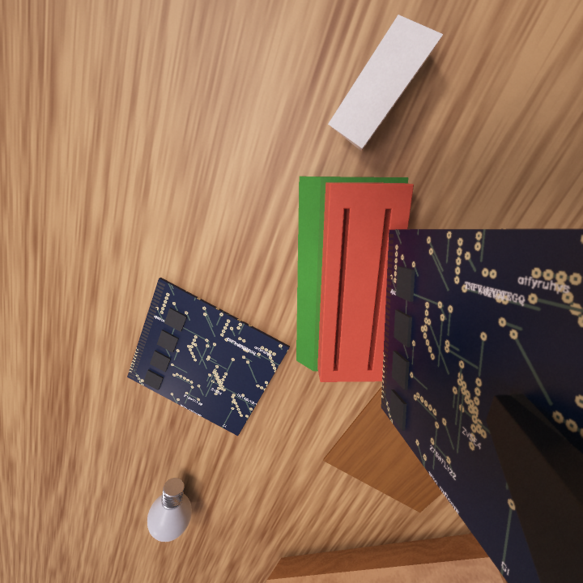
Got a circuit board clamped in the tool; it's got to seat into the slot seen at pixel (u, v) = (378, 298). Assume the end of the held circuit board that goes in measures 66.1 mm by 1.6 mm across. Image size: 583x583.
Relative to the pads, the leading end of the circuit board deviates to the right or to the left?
left

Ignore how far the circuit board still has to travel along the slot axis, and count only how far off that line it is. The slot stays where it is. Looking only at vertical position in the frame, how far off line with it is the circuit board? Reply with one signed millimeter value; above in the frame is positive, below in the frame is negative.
-5.5 mm

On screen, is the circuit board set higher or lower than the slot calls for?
lower

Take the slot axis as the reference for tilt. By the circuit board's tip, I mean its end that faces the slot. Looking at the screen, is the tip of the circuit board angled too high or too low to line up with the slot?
Too low

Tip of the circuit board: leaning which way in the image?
Left

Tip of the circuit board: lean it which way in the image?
Right

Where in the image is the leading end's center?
[386, 323]

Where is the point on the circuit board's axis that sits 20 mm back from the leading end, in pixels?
[414, 342]

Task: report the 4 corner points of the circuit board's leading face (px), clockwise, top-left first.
[388, 233], [393, 233], [385, 403], [380, 404]

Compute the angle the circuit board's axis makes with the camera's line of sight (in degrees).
28.8°

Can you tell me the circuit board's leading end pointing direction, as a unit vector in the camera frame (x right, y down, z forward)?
[-0.12, -0.19, 0.97]

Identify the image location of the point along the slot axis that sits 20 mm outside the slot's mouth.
[396, 321]

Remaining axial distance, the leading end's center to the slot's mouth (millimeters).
10.4 mm

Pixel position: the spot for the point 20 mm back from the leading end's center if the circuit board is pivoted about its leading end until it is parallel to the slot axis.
[407, 353]

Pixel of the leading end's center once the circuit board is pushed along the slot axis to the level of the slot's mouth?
[378, 311]
